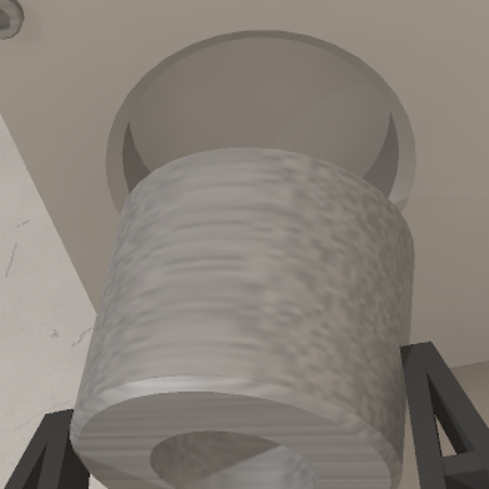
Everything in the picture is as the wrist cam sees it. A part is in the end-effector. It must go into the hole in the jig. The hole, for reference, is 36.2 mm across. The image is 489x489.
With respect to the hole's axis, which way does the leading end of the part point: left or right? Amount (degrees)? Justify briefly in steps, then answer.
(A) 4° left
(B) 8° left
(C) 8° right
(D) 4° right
Leading end at [265, 249]
20 mm back along its center line: [244, 391]
If it were straight, that would be at [268, 364]
The difference has a component of 24.9 px left
At about 9.06 px/mm, that's 24.9 / 9.06 = 2.7 mm
Its tail end leans asin(2.7 / 20) = 8° that way, so its leading end points right
Answer: C

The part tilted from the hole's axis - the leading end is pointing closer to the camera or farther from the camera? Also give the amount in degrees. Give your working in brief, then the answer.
Leading end at [265, 249]
20 mm back along its center line: [244, 391]
If it were straight, that would be at [268, 364]
The difference has a component of 30.9 px farther from the camera
At about 6.39 px/mm, that's 30.9 / 6.39 = 4.8 mm
Its tail end leans asin(4.8 / 20) = 14° that way, so its leading end points closer to the camera
Answer: Closer, 14°

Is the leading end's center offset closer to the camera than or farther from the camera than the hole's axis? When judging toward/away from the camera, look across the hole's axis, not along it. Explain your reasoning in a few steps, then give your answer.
Leading end at [265, 249], hole at [260, 173]
Gap along the axis ≈ 14.1 mm
Pushed straight in, it lands at [263, 182]
Its miss has a component of 9.2 px farther from the camera
Scale that way ≈ 6.38 px/mm
Offset = 9.2 / 6.38 = 1.4 mm
Answer: Farther

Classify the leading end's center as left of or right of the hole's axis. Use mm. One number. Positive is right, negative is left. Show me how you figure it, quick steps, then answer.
Leading end at [265, 249], hole at [260, 173]
Gap along the axis ≈ 14.1 mm
Pushed straight in, it lands at [263, 182]
Its miss has a component of 2.7 px right
Scale that way ≈ 7.67 px/mm
Offset = 2.7 / 7.67 = 0.4 mm
Answer: 0.4

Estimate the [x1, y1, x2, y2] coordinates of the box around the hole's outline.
[121, 46, 400, 278]

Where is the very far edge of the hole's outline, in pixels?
[263, 279]

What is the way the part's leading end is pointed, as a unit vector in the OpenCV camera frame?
[0.13, -0.84, 0.52]
